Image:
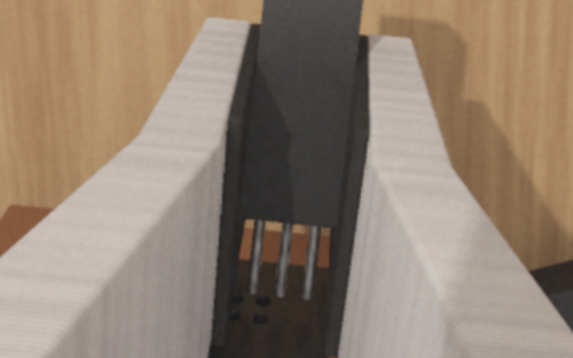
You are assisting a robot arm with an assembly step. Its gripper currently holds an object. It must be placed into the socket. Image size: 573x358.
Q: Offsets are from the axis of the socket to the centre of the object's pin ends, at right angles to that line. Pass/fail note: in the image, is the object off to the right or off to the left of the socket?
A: Off to the right
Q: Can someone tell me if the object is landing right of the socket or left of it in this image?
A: It's landing right of it.
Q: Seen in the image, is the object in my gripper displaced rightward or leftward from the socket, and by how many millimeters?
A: Rightward, 4.0 mm
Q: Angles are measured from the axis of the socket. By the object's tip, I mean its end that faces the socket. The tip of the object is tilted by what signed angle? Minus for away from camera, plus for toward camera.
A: +8°
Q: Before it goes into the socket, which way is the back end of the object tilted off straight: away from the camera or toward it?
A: The back end is tilted 8° away from the camera.
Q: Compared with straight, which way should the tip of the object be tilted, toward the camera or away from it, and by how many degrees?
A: Away from the camera, 8°
